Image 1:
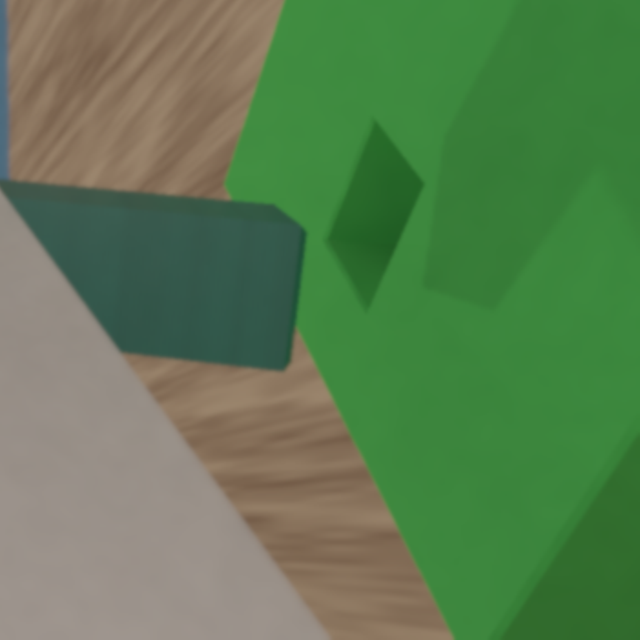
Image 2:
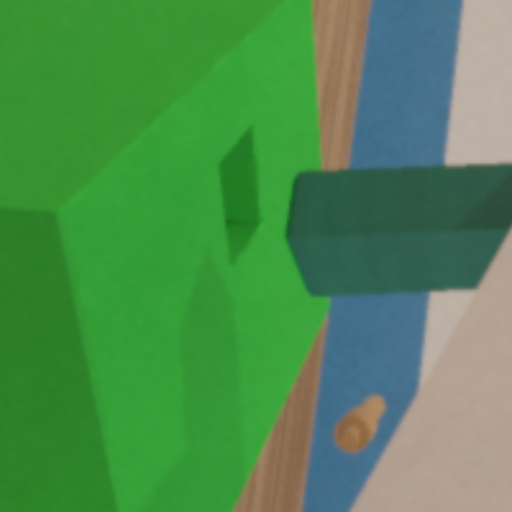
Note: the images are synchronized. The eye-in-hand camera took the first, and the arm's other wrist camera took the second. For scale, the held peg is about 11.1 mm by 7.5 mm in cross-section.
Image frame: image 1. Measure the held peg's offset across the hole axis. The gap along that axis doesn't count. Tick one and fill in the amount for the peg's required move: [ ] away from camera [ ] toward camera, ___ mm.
Away from camera, 6 mm
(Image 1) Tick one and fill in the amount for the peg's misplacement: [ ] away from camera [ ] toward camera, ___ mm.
Toward camera, 6 mm
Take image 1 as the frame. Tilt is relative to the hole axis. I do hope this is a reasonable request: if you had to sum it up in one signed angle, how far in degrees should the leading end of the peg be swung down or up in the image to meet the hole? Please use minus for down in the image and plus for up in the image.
+2°
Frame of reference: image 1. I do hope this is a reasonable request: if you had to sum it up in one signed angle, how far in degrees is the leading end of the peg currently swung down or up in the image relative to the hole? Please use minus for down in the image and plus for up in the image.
-2°
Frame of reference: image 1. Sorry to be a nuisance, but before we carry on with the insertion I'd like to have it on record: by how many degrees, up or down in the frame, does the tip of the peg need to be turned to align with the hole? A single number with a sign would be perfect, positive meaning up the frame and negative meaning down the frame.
+2°
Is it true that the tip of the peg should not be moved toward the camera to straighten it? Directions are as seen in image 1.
Yes
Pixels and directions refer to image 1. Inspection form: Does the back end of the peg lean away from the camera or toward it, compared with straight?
The back end leans 9° away from the camera.
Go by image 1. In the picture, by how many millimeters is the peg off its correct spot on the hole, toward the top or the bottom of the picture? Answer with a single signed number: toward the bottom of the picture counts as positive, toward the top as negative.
+6 mm
